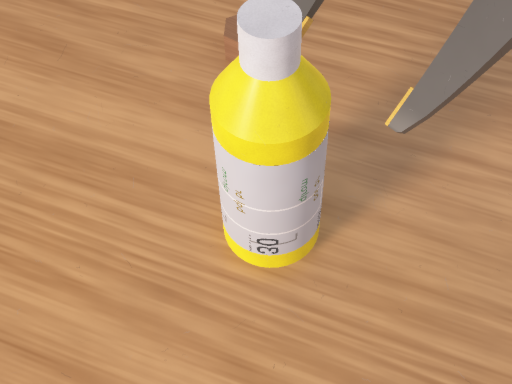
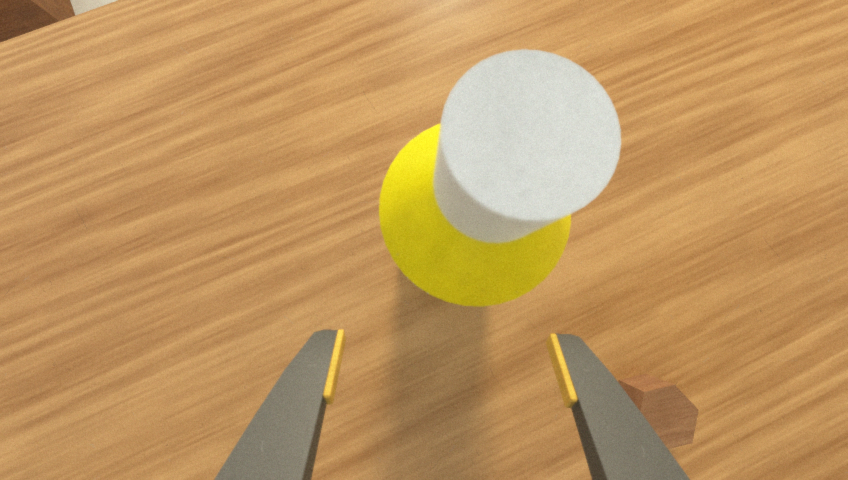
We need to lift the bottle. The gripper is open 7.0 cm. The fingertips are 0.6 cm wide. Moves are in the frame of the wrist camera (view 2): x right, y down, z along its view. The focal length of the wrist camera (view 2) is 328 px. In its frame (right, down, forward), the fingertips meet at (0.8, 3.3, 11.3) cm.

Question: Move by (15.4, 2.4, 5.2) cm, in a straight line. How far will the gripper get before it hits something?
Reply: All the way

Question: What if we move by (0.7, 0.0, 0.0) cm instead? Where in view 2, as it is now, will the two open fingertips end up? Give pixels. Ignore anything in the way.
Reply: (364, 333) and (566, 337)

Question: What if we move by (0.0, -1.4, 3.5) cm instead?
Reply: (363, 281) and (518, 284)

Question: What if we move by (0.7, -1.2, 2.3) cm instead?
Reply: (374, 289) and (542, 292)

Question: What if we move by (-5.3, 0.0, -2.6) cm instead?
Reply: (122, 362) and (387, 366)

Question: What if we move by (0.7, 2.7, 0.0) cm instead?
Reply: (366, 412) and (568, 415)

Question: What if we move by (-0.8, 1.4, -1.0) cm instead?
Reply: (313, 387) and (535, 390)

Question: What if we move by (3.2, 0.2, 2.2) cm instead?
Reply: (434, 324) and (603, 327)

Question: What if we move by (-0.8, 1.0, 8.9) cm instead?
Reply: (366, 308) and (480, 310)
